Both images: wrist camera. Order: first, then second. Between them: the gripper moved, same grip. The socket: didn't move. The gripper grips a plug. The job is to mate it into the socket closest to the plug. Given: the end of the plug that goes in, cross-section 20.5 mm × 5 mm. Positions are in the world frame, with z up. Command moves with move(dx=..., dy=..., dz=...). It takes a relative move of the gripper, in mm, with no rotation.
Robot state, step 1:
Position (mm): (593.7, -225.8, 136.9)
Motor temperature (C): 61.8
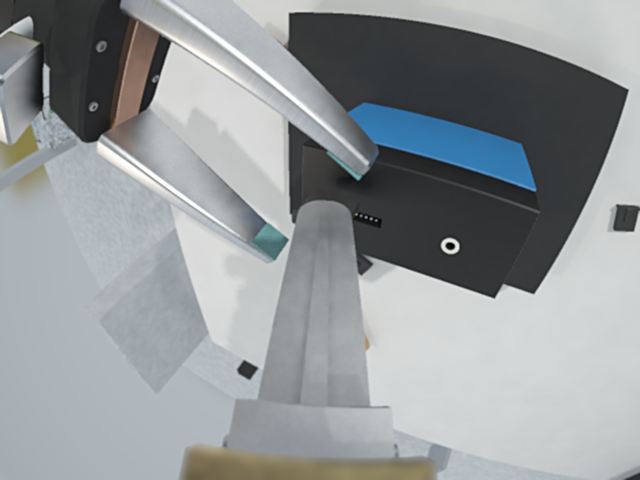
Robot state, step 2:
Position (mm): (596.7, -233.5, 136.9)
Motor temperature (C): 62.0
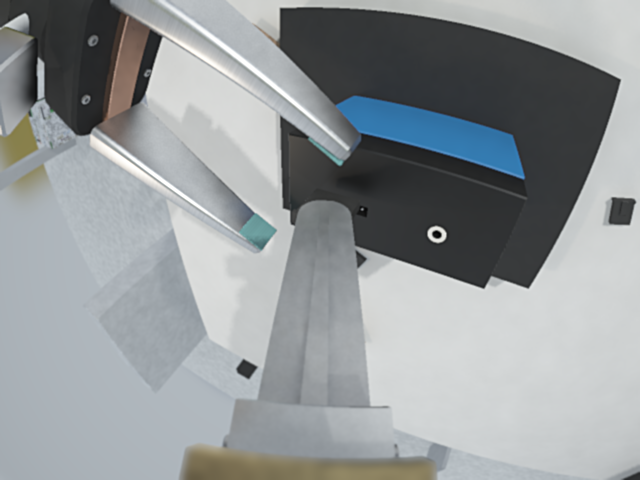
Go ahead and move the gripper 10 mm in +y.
move(dx=0.0, dy=10.0, dz=0.0)
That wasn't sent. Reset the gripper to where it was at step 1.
move(dx=-3.0, dy=7.7, dz=0.0)
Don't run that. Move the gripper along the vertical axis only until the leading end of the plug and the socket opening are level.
move(dx=0.0, dy=0.0, dz=-7.1)
